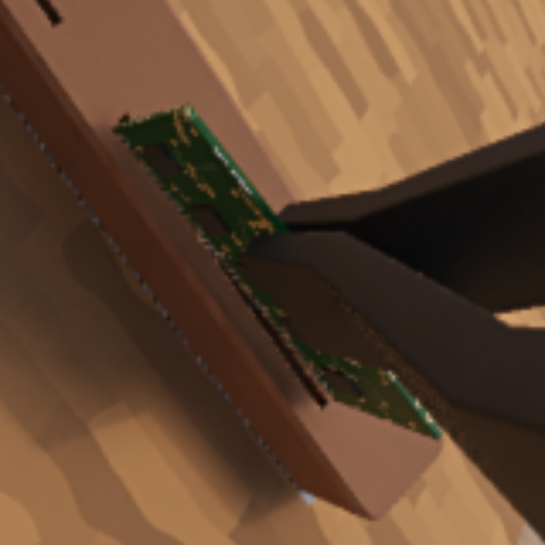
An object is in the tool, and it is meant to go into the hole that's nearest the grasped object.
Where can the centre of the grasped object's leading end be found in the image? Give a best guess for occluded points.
(232,271)
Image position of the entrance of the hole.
(230,270)
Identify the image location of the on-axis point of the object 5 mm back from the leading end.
(243,273)
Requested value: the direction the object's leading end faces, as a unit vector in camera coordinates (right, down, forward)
[-0.48, -0.15, 0.86]
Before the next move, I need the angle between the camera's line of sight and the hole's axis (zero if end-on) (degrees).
27
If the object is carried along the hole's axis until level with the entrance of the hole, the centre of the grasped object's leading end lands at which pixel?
(229,271)
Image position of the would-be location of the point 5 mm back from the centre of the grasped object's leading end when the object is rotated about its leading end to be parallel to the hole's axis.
(244,272)
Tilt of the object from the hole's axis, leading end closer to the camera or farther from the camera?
Farther
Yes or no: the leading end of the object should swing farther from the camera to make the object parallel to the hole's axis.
No
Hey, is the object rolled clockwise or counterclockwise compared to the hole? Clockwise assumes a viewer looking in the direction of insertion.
Counterclockwise
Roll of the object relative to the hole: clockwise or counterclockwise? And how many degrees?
4° counterclockwise
